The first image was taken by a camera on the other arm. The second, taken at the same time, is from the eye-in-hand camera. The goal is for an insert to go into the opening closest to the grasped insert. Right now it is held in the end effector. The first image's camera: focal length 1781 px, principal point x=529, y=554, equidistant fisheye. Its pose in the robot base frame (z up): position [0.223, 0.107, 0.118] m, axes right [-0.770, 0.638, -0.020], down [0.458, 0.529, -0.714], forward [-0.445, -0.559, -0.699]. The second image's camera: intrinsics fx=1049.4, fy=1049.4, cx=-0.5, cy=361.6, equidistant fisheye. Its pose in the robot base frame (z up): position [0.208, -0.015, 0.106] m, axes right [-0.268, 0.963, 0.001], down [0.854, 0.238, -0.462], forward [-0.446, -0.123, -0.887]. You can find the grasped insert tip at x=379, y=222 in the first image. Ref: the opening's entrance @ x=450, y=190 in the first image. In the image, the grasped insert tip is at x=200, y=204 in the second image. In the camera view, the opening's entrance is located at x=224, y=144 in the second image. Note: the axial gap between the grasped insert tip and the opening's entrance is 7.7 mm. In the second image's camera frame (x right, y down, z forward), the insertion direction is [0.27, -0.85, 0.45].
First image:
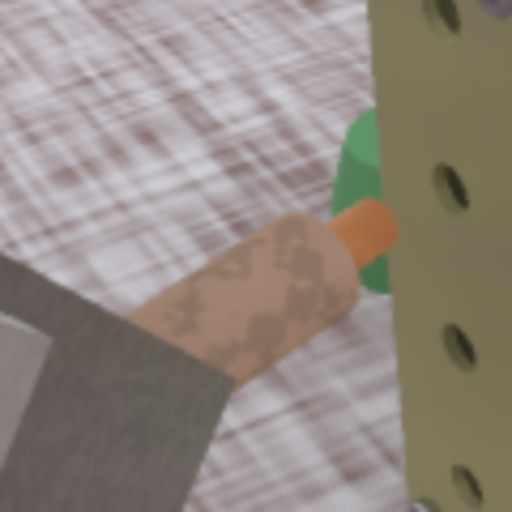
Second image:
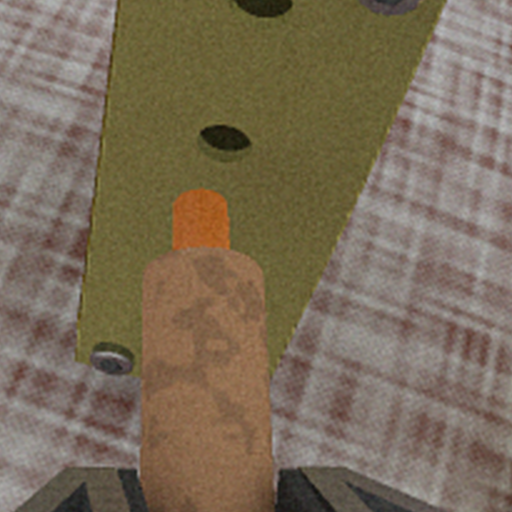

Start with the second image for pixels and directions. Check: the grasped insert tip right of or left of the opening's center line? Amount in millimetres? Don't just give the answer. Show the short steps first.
Tip at x=200, y=204, opening at x=224, y=144
Gap along the axis ≈ 7.7 mm
Pushed straight in, it lands at x=212, y=146
Its miss has a component of 11.4 px left
Scale that way ≈ 9.84 px/mm
Offset = 11.4 / 9.84 = 1.2 mm
=> 1.2 mm left

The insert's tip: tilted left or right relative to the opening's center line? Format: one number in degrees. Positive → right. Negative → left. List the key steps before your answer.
Tip at x=200, y=204
30 mm back along its center line: x=207, y=495
If it were straight, that would be at x=136, y=485
The difference has a component of 70.5 px right
At about 11.9 px/mm, that's 70.5 / 11.9 = 5.9 mm
Its back end leans asin(5.9 / 30) = 11° that way, so its tip points left
=> -11

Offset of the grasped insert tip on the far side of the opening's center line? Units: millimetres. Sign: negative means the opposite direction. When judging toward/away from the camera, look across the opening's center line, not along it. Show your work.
The second image: tip at x=200, y=204, opening at x=224, y=144
The first image: tip at x=379, y=222, opening at x=450, y=190
Let g be the gap along the axis, d the offset away from the second image's camera, and s the offset to the right in the second image
s ≈ -1.2 mm
In the second image it looks 6.3 mm out along the axis: 0.75 g + 0.66 d = 6.3
In the first image it looks -0.1 mm across the axis (down is positive): 0.81 d + 0.59 s = -0.1
Solving: g = 7.7 mm, d = 0.8 mm
=> +0.8
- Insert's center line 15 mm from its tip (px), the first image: x=267, y=295
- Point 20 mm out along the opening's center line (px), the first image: x=277, y=270
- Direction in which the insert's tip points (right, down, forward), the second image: [0.07, -0.88, 0.47]
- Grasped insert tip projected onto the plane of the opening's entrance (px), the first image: x=443, y=192
